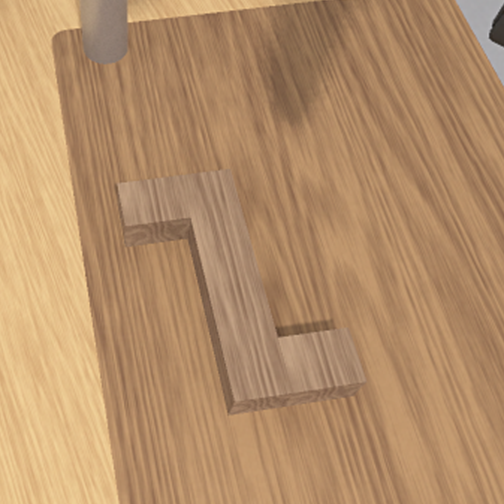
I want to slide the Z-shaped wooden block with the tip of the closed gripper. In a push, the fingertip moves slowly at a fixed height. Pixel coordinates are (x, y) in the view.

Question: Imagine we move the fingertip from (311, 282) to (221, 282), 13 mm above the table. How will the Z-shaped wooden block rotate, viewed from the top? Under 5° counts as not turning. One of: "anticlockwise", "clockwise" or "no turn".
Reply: no turn
